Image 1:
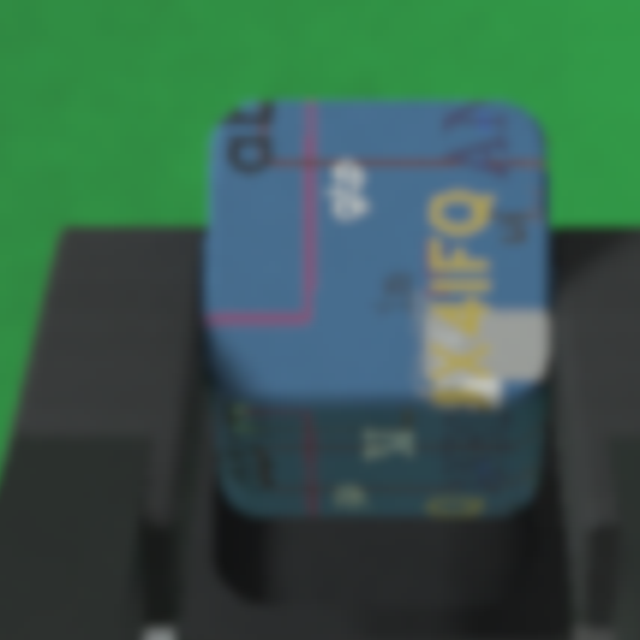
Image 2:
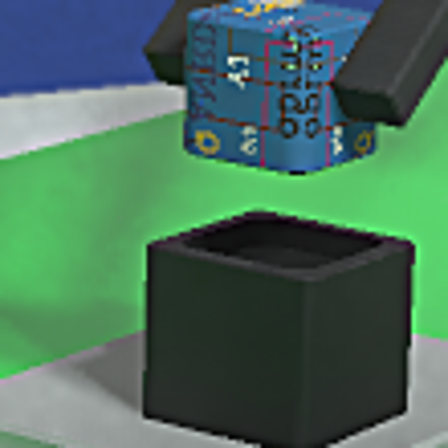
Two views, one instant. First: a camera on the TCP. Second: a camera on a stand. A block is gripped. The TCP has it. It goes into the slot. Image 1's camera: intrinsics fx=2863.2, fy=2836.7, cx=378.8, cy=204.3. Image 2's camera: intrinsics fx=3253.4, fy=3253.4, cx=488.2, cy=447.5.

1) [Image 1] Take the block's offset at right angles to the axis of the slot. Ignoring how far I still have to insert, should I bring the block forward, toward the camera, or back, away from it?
I should bring it forward.
